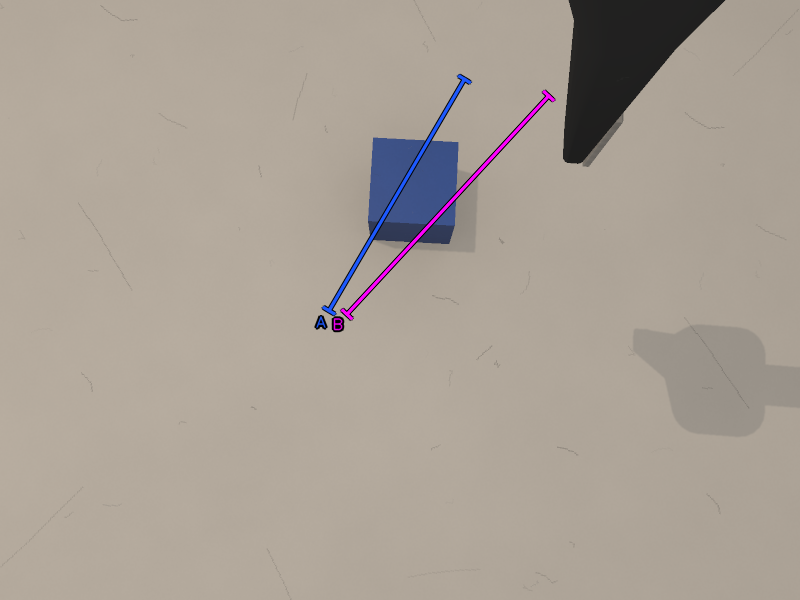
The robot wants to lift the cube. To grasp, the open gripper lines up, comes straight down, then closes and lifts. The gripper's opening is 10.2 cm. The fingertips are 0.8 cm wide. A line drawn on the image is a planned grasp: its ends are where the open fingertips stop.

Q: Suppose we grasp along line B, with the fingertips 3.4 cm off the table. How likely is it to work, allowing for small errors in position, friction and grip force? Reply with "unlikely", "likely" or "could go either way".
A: unlikely
